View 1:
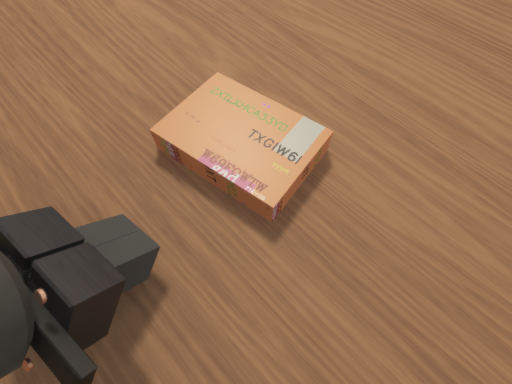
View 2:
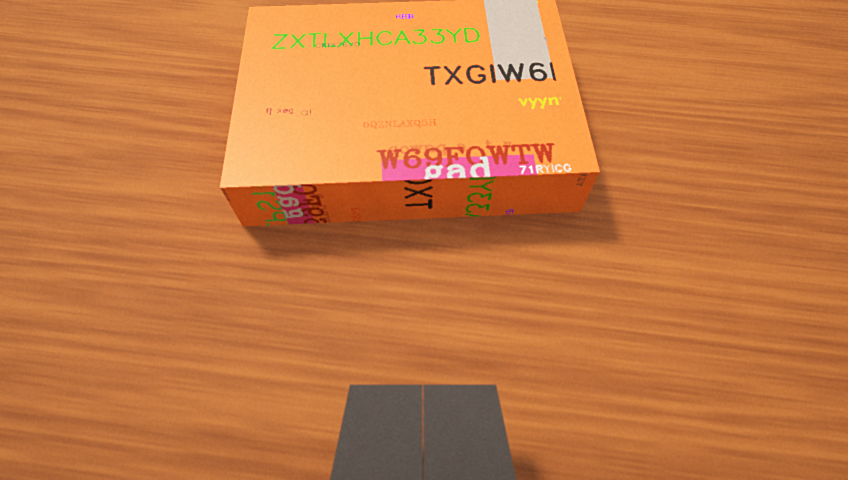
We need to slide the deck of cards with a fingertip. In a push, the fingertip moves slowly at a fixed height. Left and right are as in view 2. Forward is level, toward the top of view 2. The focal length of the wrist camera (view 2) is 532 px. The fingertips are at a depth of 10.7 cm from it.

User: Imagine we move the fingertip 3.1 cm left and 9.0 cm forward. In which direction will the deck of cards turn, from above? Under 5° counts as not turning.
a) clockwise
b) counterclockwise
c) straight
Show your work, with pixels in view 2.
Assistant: The push goes from (423, 426) to (312, 95).
In view 2, it goes mostly up.
The center of mass is at (407, 104). Projected to the push's height, it's at (407, 99).
The push's line passes left of the center of mass.
Pushing up, left of the center of mass, turns it clockwise.
Answer: a

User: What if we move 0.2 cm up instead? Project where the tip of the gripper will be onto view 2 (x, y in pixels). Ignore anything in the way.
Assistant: (423, 424)
